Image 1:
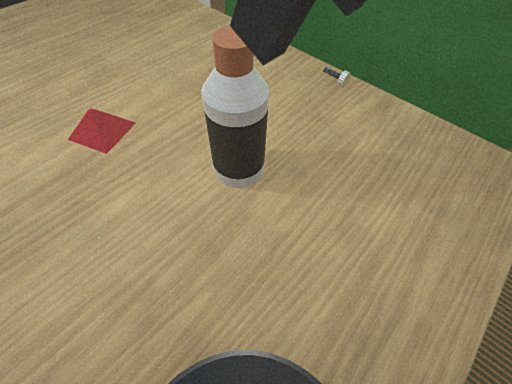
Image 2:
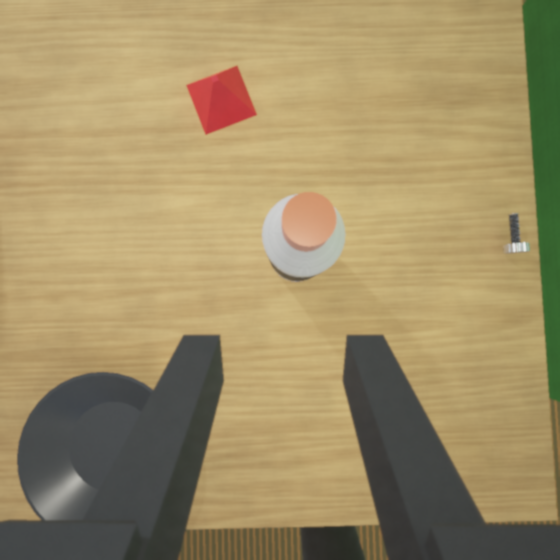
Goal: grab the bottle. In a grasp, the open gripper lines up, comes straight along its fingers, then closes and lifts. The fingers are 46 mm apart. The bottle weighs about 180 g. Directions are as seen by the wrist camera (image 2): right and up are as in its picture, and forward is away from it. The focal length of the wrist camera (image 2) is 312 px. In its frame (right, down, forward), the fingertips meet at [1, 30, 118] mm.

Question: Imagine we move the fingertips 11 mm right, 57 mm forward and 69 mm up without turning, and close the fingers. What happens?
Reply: It's held firmly, and lifts cleanly.

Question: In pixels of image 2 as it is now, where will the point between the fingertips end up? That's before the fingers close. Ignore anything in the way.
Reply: [301, 209]

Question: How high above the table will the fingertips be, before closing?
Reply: 122 mm
